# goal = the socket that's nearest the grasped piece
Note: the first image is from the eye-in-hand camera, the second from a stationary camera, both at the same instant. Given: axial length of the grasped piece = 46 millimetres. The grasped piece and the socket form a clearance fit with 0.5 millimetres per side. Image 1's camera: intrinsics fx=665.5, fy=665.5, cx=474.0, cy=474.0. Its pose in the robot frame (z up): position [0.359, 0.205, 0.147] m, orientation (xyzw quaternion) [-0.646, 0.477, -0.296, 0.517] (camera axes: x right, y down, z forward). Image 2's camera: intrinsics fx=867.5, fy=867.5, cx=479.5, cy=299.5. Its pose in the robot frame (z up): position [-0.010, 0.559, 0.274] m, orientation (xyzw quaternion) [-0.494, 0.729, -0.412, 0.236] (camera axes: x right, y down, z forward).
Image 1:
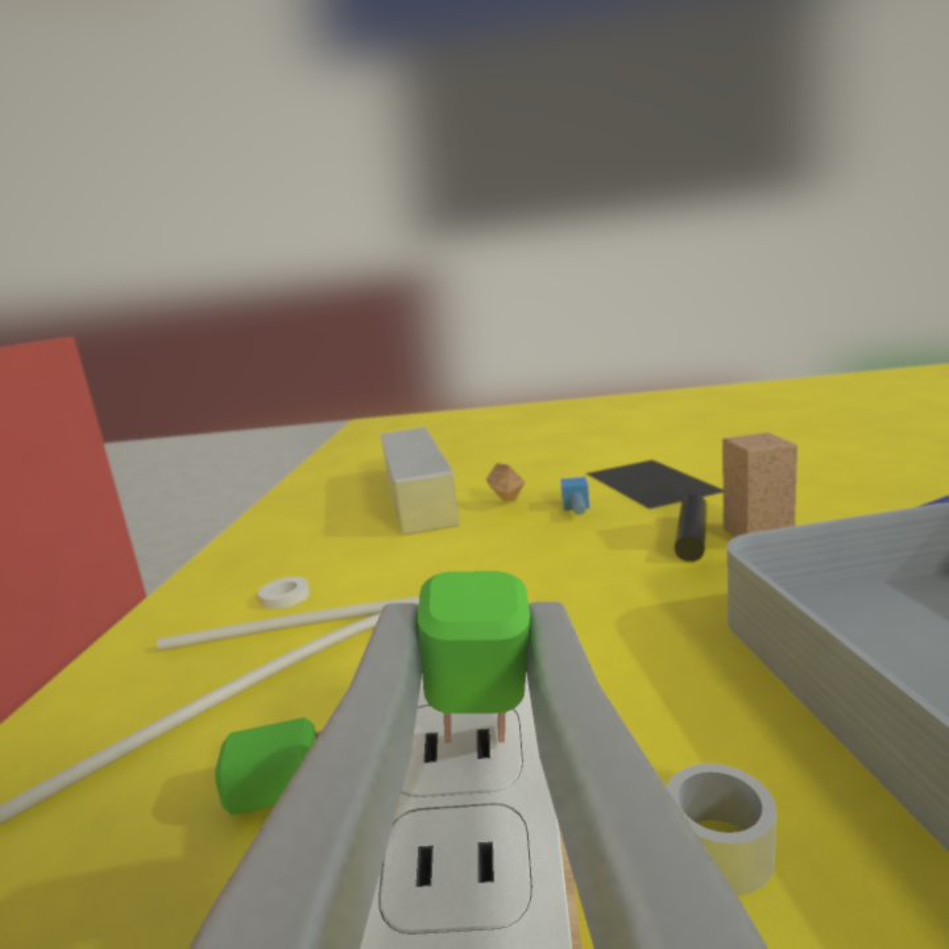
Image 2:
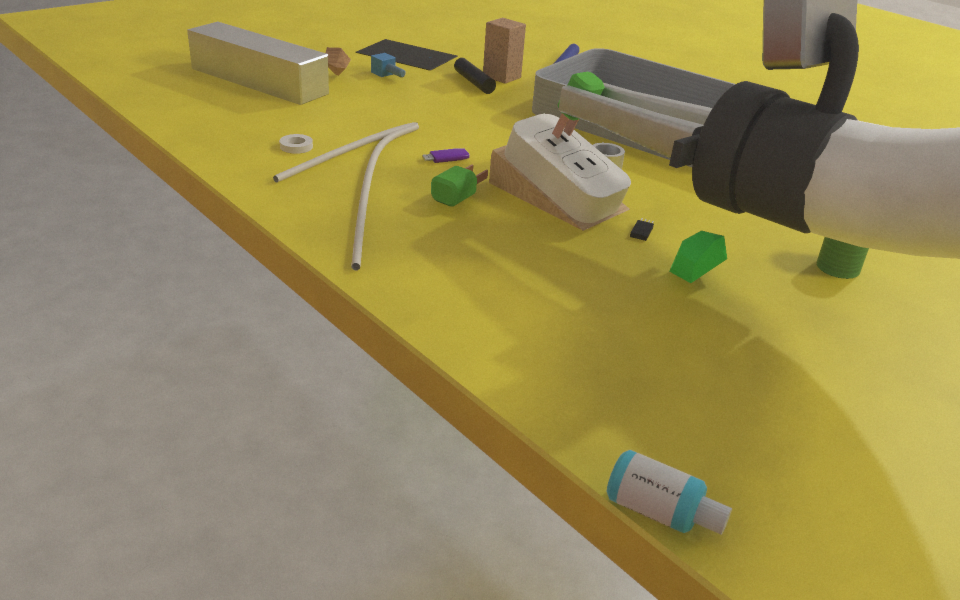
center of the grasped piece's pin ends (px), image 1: (474, 731)
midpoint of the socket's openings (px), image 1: (457, 745)
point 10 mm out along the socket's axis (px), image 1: (451, 719)
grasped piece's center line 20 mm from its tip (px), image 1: (474, 678)
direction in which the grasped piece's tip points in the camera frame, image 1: [0.01, 0.82, 0.58]
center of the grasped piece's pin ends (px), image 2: (561, 134)
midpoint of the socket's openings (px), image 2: (557, 140)
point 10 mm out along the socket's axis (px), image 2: (562, 128)
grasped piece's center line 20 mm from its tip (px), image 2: (573, 111)
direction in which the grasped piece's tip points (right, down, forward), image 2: [-0.35, 0.69, 0.63]
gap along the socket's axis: 2.0 mm
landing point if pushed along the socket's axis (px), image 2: (560, 137)
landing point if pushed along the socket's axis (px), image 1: (475, 737)
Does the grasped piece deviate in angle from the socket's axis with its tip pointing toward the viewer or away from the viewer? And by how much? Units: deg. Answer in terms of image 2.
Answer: toward, 4°
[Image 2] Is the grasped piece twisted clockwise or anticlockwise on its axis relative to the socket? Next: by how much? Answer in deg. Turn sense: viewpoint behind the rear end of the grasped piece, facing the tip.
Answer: 0°
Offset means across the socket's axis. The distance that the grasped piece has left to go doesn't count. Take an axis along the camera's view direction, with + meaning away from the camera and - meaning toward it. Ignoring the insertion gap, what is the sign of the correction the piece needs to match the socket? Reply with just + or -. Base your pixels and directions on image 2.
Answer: -
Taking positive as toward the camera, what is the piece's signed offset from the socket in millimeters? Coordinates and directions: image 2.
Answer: -4.8 mm
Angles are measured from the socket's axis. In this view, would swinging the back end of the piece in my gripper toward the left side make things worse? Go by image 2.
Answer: No
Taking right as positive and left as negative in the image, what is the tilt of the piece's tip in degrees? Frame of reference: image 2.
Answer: -5°
